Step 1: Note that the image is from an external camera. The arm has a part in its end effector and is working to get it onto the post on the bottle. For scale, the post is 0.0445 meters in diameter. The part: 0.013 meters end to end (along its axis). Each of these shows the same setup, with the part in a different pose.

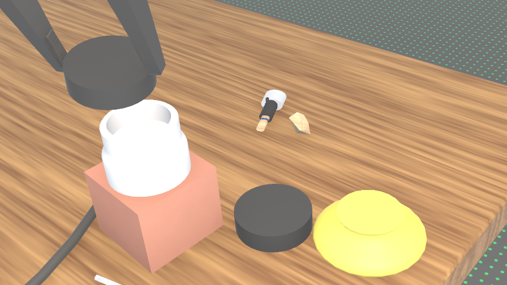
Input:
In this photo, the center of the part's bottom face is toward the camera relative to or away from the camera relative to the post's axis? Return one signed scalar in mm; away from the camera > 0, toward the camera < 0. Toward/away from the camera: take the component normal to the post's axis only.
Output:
+6

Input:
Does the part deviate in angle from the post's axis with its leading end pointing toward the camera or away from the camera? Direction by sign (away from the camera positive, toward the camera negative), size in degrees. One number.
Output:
+10
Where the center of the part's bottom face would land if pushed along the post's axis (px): (120, 118)
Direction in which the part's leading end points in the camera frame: [-0.04, 0.72, 0.69]

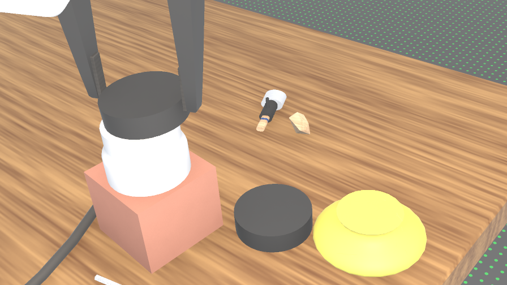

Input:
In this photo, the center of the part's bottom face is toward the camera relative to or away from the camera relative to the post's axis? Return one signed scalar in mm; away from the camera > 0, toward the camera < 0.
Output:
-6

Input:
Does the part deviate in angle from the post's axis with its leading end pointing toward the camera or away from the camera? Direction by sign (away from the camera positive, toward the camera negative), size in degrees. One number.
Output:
-1
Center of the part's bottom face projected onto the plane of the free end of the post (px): (149, 123)
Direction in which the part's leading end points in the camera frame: [0.11, 0.81, 0.58]

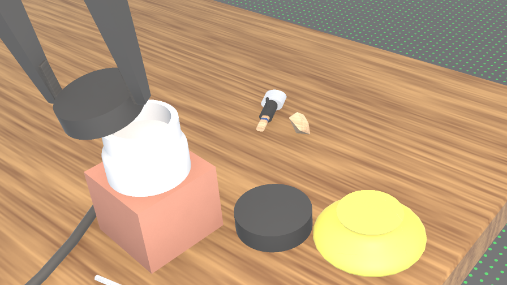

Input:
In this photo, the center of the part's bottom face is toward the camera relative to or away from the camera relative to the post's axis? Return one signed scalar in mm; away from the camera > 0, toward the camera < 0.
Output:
+9

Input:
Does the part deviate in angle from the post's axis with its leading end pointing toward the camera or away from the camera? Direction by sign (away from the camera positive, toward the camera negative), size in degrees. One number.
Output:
+1
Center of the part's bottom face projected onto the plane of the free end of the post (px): (105, 118)
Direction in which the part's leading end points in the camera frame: [0.23, 0.75, 0.62]

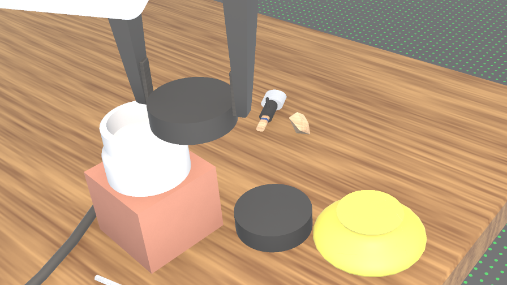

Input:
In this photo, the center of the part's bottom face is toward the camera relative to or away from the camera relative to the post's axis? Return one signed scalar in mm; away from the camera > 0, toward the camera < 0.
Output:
-14

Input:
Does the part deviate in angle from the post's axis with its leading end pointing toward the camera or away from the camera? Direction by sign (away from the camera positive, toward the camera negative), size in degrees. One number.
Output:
-1
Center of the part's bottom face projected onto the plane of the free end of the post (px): (194, 124)
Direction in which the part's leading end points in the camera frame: [0.06, 0.82, 0.57]

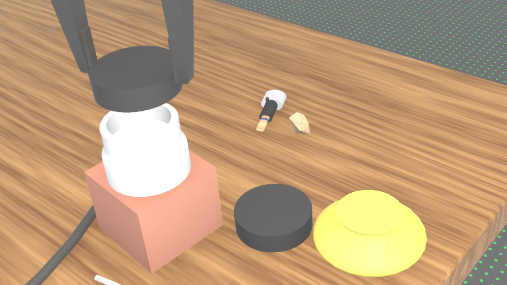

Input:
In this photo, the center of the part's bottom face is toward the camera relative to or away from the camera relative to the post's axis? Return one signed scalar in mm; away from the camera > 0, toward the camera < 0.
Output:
-1

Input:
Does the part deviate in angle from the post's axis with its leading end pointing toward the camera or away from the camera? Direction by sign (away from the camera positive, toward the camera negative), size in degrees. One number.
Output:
0
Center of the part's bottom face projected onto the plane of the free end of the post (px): (144, 119)
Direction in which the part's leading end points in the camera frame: [0.07, 0.81, 0.58]
